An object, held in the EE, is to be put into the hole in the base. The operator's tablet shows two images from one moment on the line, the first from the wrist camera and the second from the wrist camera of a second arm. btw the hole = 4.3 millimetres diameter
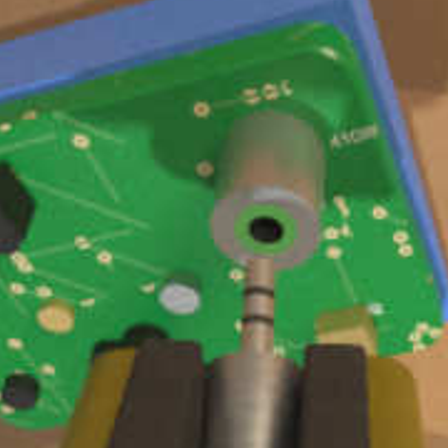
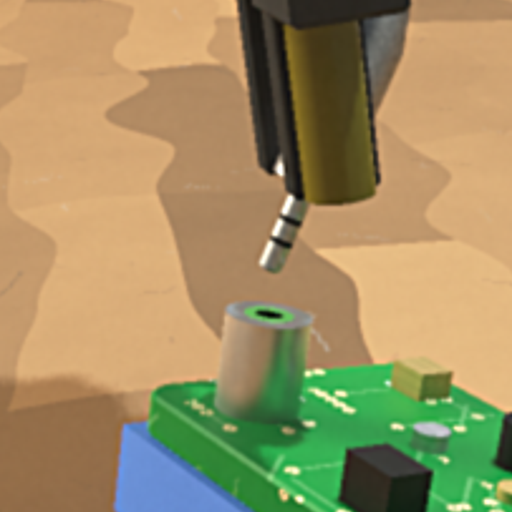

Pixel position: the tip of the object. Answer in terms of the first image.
(260, 262)
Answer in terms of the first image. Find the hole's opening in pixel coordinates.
(266, 230)
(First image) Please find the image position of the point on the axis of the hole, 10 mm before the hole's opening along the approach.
(259, 287)
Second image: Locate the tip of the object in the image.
(269, 270)
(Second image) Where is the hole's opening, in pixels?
(269, 314)
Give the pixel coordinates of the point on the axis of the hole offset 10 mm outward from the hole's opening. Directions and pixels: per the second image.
(277, 250)
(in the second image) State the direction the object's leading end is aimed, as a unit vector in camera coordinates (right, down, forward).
[-0.40, 0.89, 0.21]
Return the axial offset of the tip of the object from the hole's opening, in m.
0.007 m
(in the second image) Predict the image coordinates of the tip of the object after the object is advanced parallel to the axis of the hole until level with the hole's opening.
(263, 314)
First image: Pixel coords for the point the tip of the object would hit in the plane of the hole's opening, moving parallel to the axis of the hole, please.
(265, 223)
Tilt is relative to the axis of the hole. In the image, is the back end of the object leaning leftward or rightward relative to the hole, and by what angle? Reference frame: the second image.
Rightward, 16°
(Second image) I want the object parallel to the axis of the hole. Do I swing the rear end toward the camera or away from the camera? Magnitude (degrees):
toward, 6°
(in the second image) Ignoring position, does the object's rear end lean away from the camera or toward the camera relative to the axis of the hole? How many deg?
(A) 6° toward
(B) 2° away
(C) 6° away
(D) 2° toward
C
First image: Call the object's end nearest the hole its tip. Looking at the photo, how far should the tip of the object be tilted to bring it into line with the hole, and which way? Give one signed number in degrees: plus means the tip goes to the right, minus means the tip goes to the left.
3°
